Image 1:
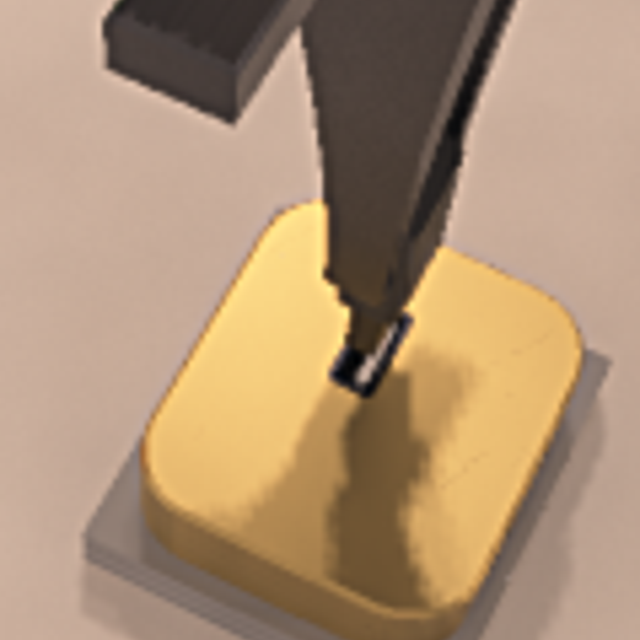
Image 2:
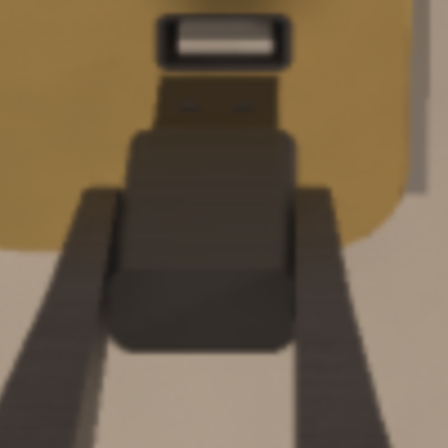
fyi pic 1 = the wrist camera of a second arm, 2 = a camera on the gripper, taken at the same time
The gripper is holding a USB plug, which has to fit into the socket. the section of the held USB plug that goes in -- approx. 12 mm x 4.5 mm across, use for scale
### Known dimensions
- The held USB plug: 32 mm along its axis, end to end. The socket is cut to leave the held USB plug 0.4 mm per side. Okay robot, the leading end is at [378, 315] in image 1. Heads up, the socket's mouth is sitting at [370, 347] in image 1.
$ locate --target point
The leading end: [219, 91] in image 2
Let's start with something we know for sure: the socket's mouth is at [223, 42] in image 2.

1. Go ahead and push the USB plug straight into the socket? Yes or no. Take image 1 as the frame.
Yes. It's lined up and straight, so slide it straight in.
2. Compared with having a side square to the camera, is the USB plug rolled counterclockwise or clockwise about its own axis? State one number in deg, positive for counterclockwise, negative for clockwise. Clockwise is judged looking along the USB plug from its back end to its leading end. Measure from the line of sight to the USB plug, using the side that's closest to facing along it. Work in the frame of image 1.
-14
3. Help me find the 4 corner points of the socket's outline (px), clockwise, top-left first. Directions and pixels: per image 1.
[373, 302], [408, 318], [368, 393], [332, 376]
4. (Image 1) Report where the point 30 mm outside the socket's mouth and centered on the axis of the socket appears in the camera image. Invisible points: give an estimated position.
[397, 229]
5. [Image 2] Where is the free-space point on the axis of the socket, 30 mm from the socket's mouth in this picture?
[208, 226]
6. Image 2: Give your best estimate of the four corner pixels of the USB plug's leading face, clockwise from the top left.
[159, 72], [279, 72], [279, 111], [160, 111]
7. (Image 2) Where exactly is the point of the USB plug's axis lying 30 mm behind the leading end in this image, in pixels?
[203, 294]
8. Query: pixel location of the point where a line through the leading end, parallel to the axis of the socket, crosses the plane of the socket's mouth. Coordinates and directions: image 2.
[223, 43]
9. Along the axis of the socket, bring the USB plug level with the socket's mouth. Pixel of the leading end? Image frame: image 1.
[371, 347]
